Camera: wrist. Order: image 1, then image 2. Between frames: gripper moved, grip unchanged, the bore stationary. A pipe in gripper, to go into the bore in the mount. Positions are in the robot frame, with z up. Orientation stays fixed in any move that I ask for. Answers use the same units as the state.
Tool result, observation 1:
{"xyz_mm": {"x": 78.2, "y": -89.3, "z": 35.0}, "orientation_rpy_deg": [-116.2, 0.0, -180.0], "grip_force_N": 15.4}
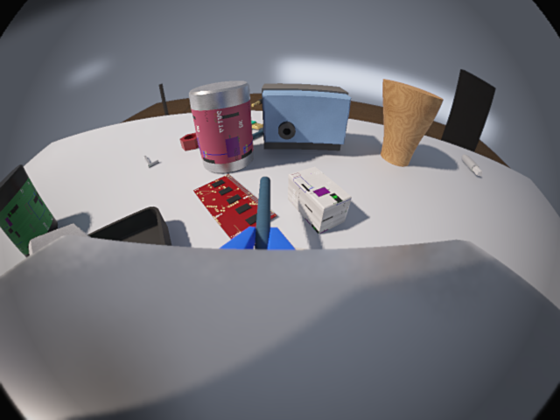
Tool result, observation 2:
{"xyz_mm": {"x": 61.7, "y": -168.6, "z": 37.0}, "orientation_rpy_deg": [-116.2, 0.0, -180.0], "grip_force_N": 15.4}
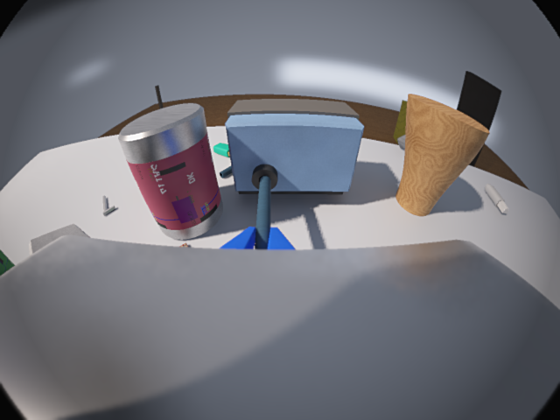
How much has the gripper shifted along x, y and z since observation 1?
{"x": -16.5, "y": -79.3, "z": 2.0}

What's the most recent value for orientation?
[-116.2, 0.0, -180.0]
